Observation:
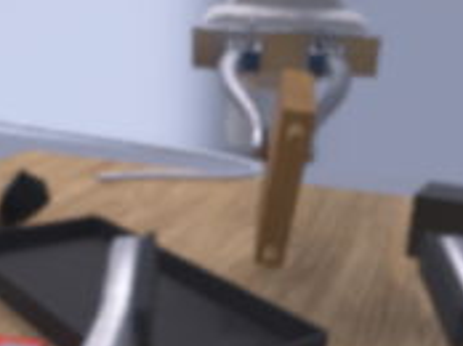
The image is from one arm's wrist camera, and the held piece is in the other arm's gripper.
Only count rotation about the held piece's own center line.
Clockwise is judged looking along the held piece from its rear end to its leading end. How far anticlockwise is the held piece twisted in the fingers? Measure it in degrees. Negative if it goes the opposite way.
6

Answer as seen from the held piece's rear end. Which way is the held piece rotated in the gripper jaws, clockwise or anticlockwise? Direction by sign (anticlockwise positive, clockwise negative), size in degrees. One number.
6

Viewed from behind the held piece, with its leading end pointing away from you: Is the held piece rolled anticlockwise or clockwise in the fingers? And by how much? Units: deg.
Anticlockwise, 6°

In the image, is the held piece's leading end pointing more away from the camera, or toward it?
Toward
